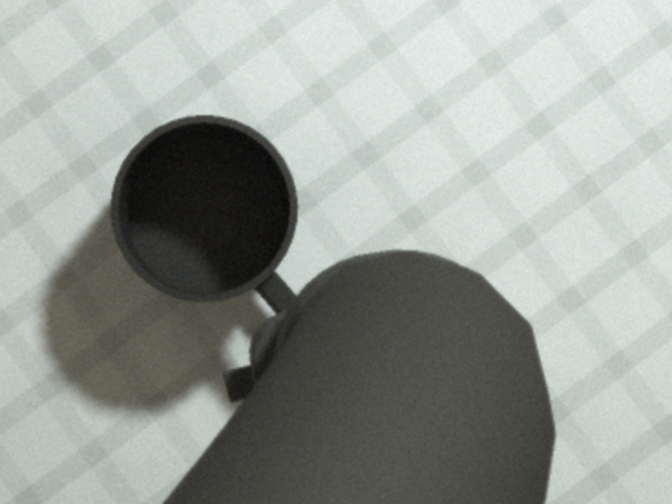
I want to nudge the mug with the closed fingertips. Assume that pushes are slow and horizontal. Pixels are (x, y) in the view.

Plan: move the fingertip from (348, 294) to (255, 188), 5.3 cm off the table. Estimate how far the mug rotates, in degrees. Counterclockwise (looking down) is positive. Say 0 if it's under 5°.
22
